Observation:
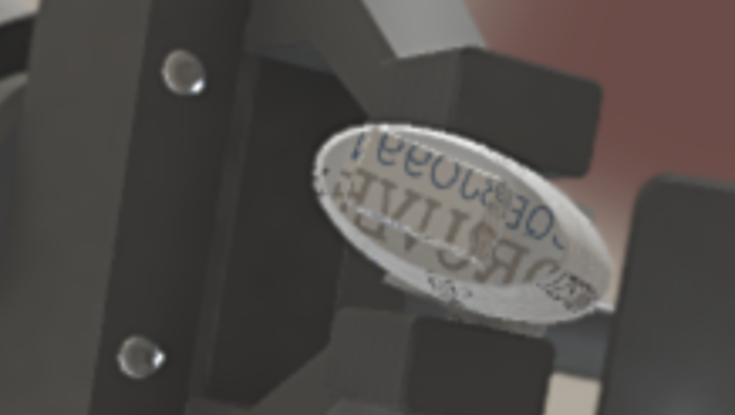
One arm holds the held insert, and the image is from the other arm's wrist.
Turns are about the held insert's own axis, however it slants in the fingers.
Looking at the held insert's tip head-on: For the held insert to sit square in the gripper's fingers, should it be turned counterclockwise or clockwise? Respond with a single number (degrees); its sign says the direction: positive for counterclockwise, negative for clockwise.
13
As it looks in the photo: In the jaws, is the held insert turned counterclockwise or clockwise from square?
Clockwise
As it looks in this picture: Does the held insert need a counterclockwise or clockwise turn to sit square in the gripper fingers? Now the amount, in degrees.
13 degrees counterclockwise
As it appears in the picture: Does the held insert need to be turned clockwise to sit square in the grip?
No
